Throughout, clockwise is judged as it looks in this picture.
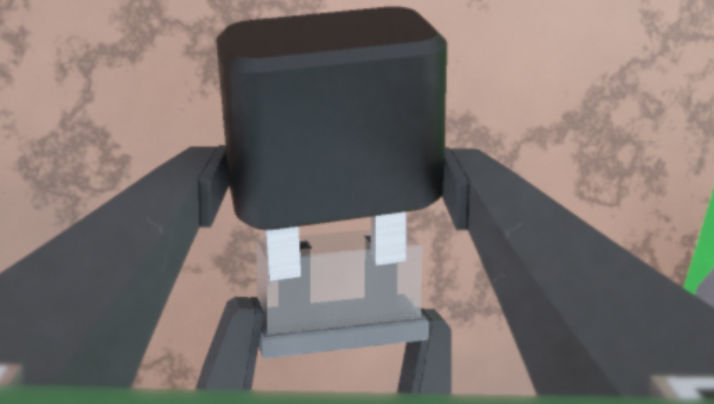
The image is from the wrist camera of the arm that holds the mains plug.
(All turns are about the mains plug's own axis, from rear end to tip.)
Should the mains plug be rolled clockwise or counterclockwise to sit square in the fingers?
Clockwise

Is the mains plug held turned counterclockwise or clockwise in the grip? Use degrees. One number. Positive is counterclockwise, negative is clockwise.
12.3
